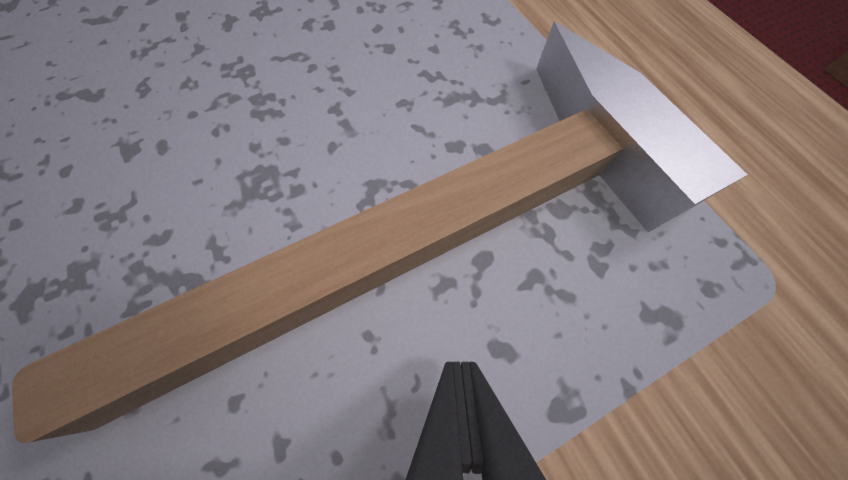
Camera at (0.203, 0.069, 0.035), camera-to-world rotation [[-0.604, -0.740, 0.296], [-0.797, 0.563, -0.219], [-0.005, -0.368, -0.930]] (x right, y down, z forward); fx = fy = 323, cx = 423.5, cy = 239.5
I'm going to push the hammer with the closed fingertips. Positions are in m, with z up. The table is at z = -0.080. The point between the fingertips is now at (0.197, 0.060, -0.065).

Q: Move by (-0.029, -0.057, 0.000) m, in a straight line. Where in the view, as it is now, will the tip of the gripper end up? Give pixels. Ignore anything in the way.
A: (668, 326)

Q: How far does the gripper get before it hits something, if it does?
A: All the way
